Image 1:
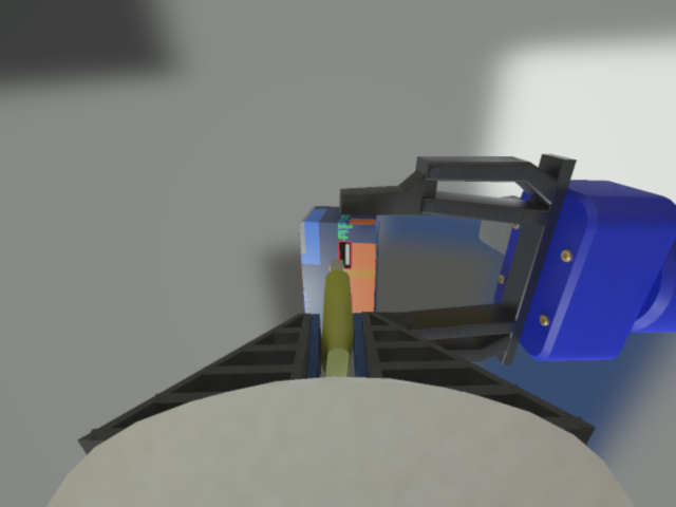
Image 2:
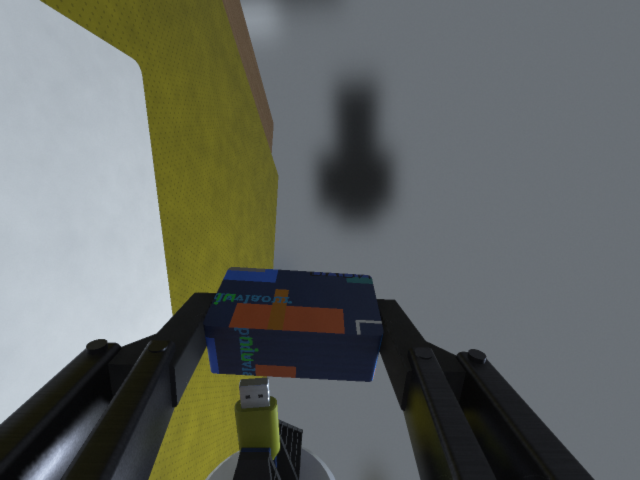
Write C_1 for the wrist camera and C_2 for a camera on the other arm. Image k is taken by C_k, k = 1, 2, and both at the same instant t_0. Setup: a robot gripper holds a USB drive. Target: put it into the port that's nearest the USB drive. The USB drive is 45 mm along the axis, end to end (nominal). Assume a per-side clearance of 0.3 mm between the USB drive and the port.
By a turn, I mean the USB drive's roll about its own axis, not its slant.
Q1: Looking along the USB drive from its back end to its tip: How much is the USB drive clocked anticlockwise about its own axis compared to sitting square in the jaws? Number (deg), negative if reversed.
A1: -6
